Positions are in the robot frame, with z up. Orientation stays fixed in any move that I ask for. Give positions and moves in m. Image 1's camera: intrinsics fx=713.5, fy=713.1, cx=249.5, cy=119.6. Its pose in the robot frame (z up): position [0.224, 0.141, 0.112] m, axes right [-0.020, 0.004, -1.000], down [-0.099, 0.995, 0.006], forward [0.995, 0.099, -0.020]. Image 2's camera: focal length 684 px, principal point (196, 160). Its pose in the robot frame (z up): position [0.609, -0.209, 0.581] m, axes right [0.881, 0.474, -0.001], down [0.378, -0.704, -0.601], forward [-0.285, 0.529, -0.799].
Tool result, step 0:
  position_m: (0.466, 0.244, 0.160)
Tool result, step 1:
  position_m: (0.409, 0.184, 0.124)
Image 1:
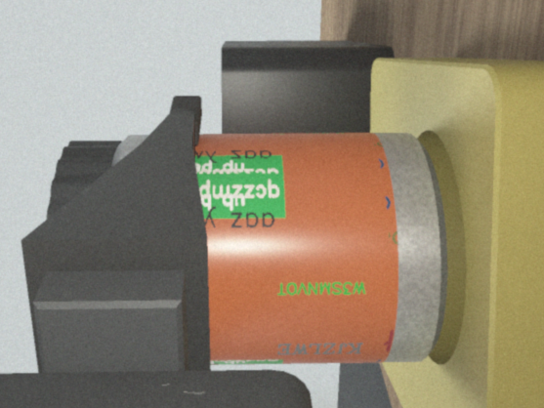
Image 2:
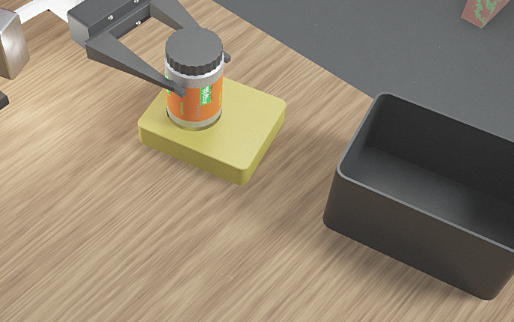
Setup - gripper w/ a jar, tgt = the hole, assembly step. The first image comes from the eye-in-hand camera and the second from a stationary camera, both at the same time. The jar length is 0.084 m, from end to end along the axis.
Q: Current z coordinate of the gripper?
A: 0.124 m
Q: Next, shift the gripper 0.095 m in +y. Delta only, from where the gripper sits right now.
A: (0.000, 0.095, 0.000)
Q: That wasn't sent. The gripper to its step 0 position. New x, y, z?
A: (0.466, 0.244, 0.160)
